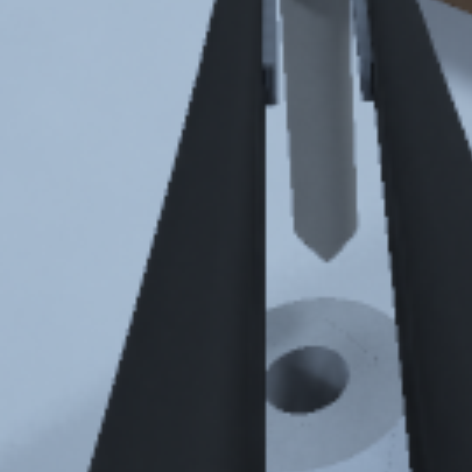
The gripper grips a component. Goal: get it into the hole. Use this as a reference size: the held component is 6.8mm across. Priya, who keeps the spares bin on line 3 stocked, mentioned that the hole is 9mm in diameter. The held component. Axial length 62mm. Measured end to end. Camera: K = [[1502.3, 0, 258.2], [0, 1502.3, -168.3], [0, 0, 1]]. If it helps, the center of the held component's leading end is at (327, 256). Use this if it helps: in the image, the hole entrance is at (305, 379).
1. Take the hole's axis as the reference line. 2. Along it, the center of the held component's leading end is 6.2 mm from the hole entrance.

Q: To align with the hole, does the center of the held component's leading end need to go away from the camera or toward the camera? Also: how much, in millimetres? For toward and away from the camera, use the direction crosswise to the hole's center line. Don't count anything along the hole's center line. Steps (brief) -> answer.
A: Tip at (327, 256), hole at (305, 379)
Gap along the axis ≈ 6.2 mm
Pushed straight in, it lands at (337, 300)
Its miss has a component of 67.8 px away from the camera
Scale that way ≈ 6.89 px/mm
Offset = 67.8 / 6.89 = 9.8 mm
=> 9.8 mm toward
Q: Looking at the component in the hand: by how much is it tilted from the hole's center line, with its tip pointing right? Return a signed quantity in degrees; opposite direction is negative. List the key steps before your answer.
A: Tip at (327, 256)
30 mm back along its center line: (315, 11)
If it were straight, that would be at (269, 20)
The difference has a component of 46.5 px right
At about 10.23 px/mm, that's 46.5 / 10.23 = 4.5 mm
Its rear end leans asin(4.5 / 30) = 9° that way, so its tip points left
=> -9
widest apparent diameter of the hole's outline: 88 px
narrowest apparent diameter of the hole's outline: 65 px
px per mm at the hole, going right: 9.9
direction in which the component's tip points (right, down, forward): [0.06, 0.91, 0.41]
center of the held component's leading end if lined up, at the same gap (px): (293, 333)
